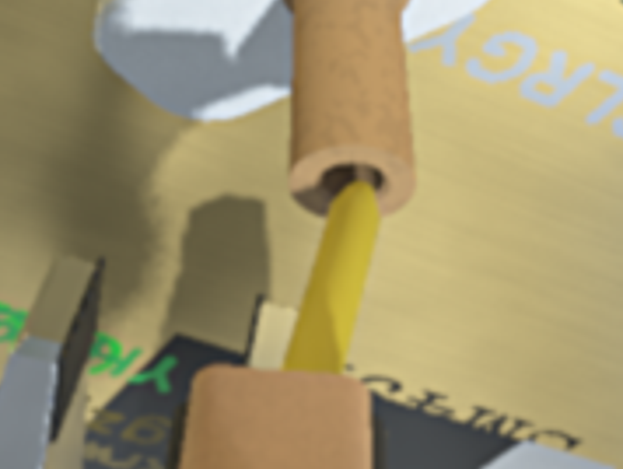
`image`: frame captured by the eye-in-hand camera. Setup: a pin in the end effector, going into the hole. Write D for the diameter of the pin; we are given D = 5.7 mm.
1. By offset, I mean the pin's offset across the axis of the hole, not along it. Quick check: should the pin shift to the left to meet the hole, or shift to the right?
It should shift to the left.
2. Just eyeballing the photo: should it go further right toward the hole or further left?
It should go further left.
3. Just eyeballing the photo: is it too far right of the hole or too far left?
It's too far right.
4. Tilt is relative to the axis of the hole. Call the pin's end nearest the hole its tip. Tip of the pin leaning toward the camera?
No
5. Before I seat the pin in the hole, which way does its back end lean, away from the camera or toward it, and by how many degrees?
Toward the camera, by 13.2 degrees.
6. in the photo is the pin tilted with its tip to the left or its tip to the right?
right
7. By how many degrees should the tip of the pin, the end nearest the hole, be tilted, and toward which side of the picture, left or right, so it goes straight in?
14.4° to the left
